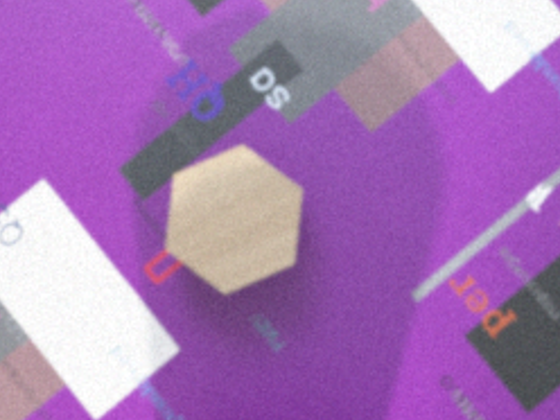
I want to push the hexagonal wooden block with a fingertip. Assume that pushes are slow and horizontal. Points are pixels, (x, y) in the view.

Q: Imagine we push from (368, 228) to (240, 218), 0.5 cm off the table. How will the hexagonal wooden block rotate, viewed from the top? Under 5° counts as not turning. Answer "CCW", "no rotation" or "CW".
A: no rotation
